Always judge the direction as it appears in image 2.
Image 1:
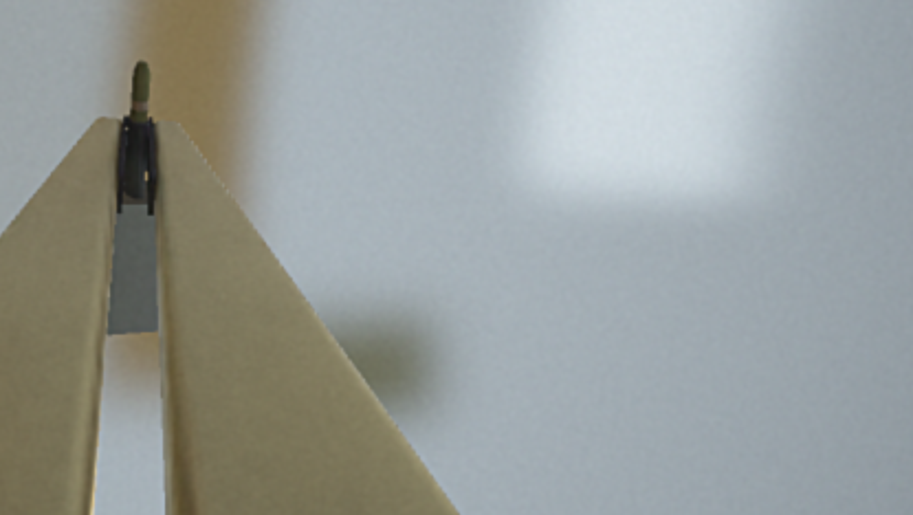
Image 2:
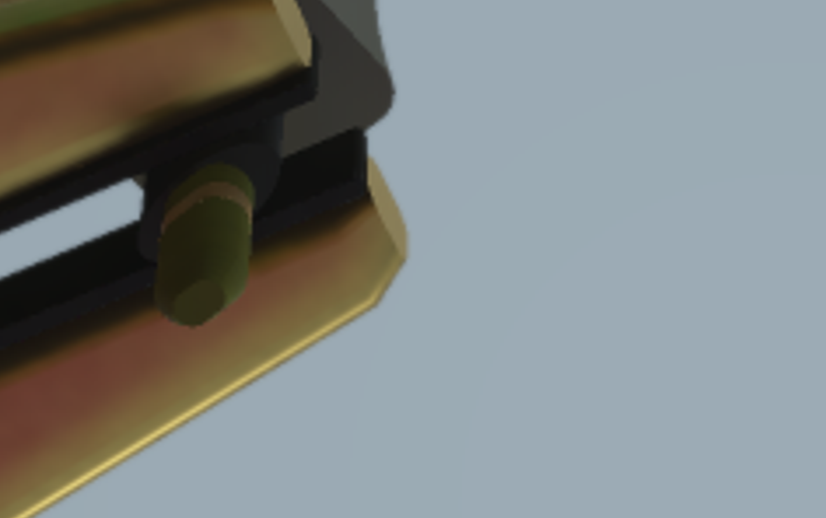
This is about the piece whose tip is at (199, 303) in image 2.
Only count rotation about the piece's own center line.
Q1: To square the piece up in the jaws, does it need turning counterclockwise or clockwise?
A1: Clockwise

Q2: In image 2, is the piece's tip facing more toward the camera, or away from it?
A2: Toward

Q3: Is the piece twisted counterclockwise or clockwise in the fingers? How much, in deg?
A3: 15.6° counterclockwise
